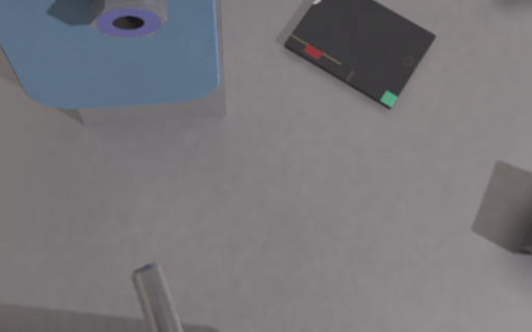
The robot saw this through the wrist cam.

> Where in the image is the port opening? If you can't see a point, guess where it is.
(128, 22)
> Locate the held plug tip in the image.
(143, 265)
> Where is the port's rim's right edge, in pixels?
(144, 22)
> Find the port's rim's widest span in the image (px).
32 px
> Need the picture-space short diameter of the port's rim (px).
14 px
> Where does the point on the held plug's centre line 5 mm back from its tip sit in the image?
(156, 304)
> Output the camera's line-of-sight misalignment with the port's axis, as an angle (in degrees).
63°
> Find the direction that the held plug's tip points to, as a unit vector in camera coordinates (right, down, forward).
[-0.35, -0.92, 0.18]
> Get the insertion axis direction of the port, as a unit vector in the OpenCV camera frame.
[-0.07, -0.89, 0.45]
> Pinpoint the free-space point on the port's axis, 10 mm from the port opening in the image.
(129, 90)
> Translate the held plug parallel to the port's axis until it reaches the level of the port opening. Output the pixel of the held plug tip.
(138, 38)
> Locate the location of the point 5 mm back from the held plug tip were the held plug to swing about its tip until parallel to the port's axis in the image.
(144, 306)
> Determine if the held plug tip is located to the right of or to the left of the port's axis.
Right
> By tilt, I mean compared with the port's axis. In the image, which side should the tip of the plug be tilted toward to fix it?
Right
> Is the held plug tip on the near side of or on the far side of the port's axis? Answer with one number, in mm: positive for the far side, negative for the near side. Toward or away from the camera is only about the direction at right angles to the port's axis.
4.9
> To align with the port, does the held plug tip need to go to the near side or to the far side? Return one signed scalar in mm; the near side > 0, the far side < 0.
4.9
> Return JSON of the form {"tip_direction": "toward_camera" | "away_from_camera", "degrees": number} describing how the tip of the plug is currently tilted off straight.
{"tip_direction": "toward_camera", "degrees": 14}
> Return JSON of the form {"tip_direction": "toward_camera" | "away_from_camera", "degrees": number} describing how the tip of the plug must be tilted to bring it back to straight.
{"tip_direction": "away_from_camera", "degrees": 14}
